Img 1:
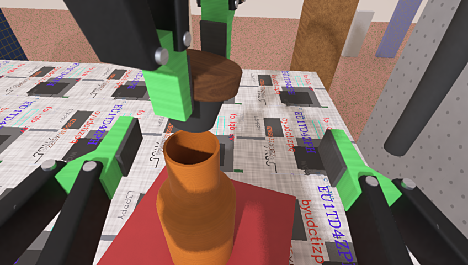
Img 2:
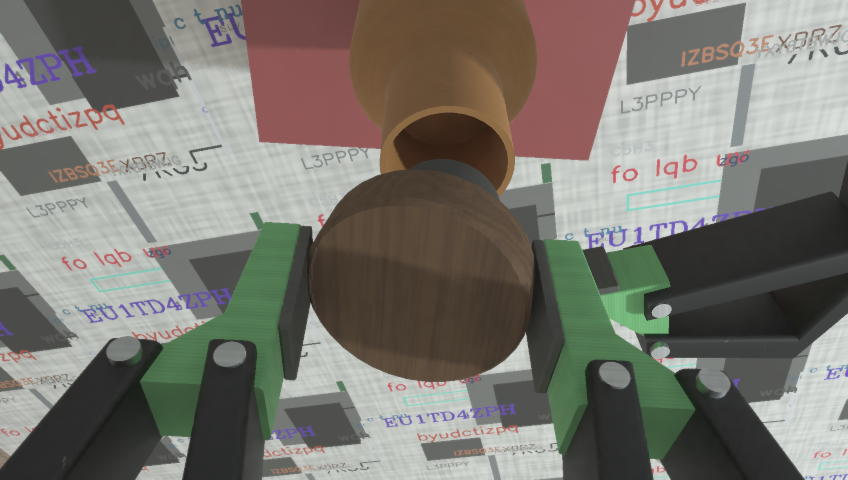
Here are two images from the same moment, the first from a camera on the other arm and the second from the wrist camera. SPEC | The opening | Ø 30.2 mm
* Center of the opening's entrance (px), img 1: [191, 145]
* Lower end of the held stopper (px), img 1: [191, 120]
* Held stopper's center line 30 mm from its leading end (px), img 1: [199, 67]
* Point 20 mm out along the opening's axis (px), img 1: [188, 119]
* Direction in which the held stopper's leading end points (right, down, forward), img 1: [-0.21, 0.85, 0.49]
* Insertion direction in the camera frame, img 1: [-0.03, 0.77, 0.64]
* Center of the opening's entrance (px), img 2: [447, 166]
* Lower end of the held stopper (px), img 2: [445, 209]
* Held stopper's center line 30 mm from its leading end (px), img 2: [417, 290]
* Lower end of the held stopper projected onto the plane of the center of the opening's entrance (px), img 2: [443, 161]
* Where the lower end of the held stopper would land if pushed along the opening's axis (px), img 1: [194, 145]

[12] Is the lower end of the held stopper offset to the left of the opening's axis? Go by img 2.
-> Yes

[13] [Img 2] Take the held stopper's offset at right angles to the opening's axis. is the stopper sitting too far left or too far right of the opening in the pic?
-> too far left

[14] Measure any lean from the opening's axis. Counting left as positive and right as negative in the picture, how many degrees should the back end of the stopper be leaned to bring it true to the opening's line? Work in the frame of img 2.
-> -11°

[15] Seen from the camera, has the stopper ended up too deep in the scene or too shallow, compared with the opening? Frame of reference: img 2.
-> Too shallow

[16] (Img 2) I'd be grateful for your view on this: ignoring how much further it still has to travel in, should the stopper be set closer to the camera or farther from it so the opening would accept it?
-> farther

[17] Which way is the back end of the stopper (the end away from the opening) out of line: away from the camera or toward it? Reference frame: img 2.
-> Toward it
